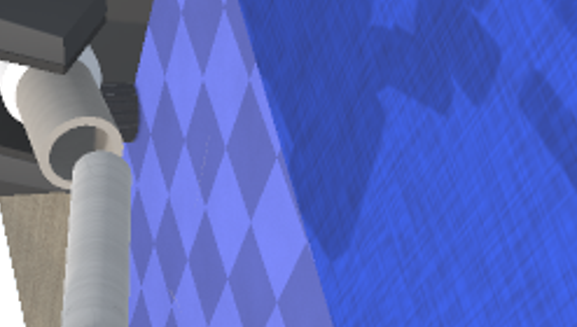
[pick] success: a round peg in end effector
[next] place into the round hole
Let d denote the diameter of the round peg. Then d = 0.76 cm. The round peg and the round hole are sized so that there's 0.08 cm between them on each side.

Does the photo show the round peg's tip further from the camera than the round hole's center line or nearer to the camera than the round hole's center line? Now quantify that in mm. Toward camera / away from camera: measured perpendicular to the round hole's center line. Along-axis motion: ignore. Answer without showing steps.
Nearer, 5 mm
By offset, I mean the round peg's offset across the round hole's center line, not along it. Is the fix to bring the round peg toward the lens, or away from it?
Away from the lens, 5 mm.
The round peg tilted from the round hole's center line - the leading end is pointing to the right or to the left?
Right
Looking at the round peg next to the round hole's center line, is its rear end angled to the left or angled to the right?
Left
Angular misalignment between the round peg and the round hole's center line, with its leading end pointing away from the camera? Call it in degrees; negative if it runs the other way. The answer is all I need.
5.7
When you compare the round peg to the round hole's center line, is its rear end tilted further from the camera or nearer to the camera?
Nearer
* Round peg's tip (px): (102, 175)
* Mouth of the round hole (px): (81, 154)
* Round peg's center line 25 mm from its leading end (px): (95, 310)
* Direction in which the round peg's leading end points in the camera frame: [0.00, -0.76, 0.65]
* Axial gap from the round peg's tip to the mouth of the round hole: 12 mm
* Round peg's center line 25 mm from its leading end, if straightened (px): (159, 305)
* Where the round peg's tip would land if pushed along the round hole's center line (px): (79, 122)
